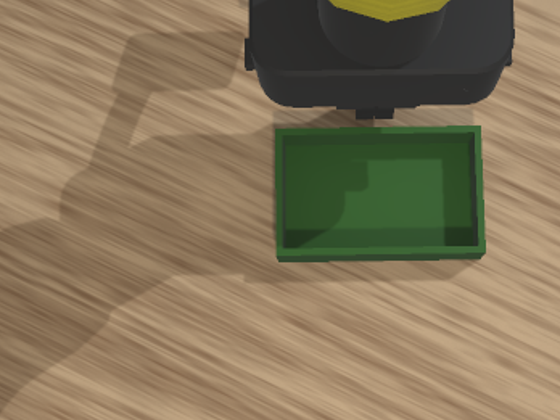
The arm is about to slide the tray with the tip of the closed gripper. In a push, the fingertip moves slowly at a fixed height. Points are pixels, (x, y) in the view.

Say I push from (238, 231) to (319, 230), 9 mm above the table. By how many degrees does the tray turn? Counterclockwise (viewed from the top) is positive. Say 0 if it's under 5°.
6

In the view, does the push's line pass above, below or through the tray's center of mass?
Below it

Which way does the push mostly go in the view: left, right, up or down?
right
